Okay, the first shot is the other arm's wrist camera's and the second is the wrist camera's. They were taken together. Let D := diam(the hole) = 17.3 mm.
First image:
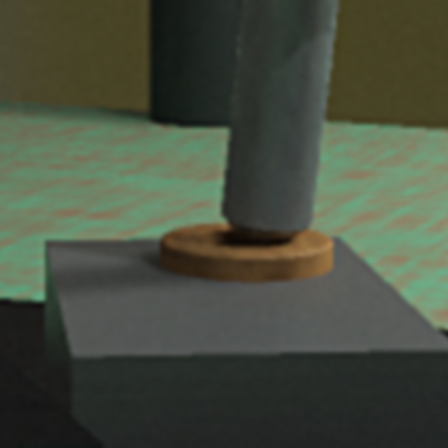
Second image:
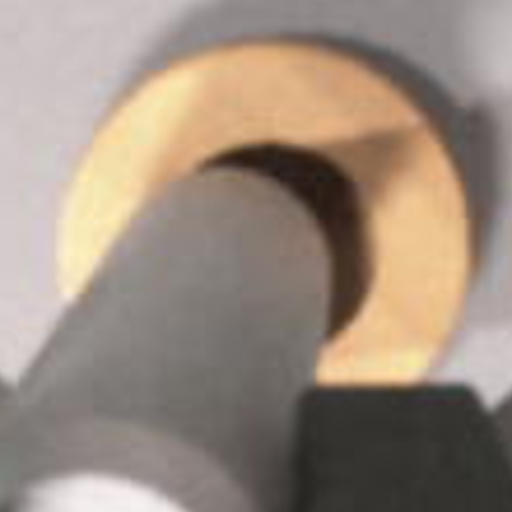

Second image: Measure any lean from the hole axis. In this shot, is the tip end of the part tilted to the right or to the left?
It's tilted to the right.
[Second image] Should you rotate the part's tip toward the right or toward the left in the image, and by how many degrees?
Toward the left, 7°
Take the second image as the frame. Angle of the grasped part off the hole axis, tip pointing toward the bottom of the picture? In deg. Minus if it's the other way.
0
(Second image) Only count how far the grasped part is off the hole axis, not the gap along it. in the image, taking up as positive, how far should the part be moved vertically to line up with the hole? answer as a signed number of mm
+1.0 mm
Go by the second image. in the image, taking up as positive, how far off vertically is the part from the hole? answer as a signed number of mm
-1.0 mm
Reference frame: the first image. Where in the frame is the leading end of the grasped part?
x=265, y=228
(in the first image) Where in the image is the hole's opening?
x=246, y=238
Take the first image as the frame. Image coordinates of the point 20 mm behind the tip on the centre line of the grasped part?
x=277, y=120
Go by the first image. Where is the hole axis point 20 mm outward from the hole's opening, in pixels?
x=247, y=128
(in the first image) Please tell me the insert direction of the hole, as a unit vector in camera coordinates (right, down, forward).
[0.00, 1.00, 0.08]
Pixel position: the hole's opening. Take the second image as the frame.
x=265, y=255
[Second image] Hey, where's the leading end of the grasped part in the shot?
x=221, y=274
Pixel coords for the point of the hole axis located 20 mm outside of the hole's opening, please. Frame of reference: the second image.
x=283, y=317
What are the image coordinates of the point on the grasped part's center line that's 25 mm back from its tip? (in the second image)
x=189, y=358
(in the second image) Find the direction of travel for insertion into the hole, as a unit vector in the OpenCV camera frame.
[0.00, -0.34, 0.94]
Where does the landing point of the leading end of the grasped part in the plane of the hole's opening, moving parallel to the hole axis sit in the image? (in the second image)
x=220, y=268
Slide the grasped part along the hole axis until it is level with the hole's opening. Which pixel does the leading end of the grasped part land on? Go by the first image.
x=264, y=240
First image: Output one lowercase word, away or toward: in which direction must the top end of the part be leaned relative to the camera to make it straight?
away
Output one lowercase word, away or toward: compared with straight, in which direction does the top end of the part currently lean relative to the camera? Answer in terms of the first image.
toward
